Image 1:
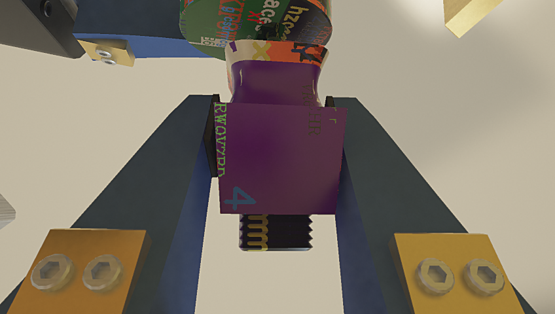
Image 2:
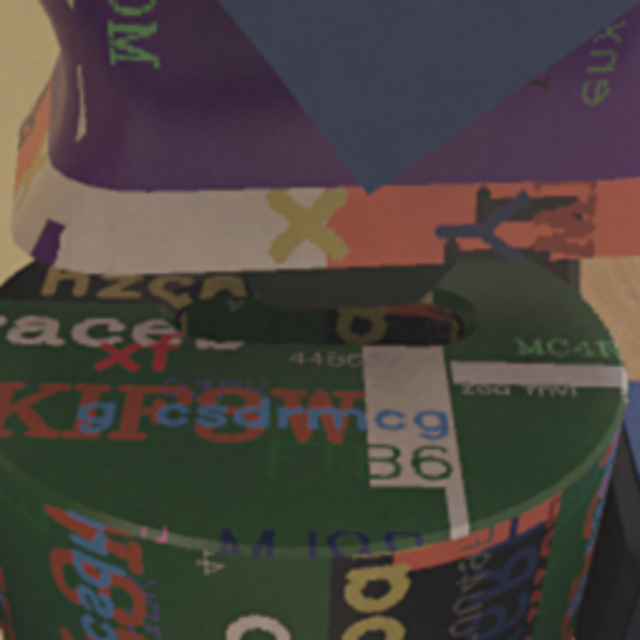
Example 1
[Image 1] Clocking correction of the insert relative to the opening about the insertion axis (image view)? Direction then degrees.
CW 8 deg
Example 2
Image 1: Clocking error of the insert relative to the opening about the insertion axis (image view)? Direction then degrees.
CCW 8 deg
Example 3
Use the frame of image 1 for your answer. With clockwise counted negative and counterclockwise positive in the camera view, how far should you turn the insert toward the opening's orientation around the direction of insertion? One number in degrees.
-8°
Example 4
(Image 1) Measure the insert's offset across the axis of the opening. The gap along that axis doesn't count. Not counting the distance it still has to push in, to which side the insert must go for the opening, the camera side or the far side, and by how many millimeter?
To the camera side, 2.0 mm.
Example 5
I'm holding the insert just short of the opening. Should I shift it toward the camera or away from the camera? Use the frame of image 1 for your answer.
I should shift it toward the camera.
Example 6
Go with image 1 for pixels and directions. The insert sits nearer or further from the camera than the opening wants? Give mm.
Further, 2.0 mm.
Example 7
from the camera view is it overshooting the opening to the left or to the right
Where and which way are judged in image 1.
to the right
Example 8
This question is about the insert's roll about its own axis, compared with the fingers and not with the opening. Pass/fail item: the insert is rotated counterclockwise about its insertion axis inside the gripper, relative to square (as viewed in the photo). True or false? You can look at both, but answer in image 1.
False
